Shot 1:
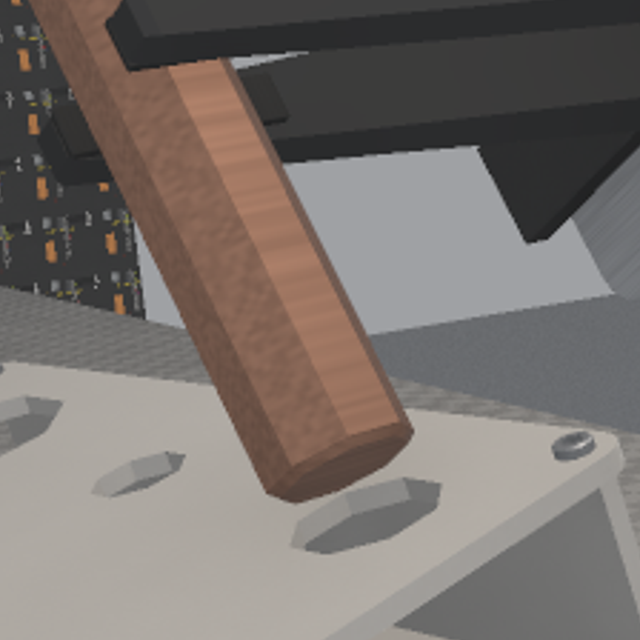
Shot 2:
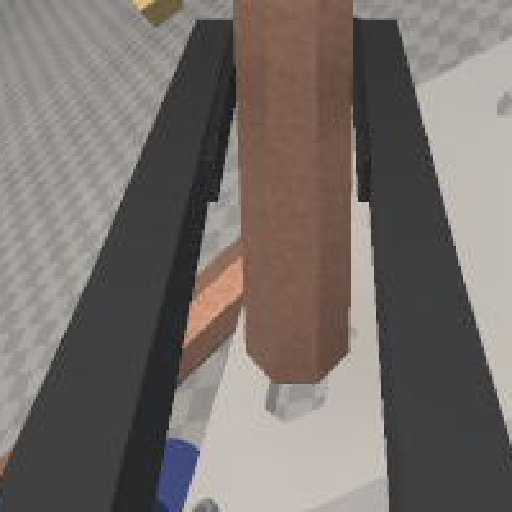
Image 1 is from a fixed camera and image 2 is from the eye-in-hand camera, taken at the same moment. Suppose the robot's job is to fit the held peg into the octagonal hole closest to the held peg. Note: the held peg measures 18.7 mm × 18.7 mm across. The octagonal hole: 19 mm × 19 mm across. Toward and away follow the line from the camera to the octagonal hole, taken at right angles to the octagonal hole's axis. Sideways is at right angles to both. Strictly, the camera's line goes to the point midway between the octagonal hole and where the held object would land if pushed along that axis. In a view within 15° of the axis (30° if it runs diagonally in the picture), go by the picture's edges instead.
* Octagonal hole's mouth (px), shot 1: (366, 515)
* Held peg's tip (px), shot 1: (345, 470)
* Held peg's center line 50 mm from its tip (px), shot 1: (176, 126)
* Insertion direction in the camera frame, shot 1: [0.28, 0.89, 0.36]
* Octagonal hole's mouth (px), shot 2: (311, 367)
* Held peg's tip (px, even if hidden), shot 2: (298, 335)
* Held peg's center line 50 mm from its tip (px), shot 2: (295, 103)
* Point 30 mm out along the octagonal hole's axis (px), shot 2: (228, 227)
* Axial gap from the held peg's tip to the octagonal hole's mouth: 6.2 mm
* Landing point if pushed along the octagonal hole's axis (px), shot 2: (315, 364)
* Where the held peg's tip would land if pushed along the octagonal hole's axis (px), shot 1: (361, 515)
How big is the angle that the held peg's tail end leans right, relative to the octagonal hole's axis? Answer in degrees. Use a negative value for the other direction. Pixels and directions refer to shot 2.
21
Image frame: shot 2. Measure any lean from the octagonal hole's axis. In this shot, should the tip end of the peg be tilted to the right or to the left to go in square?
It should be tilted to the right.
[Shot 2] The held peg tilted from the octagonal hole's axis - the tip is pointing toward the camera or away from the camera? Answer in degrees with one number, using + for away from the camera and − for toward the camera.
27
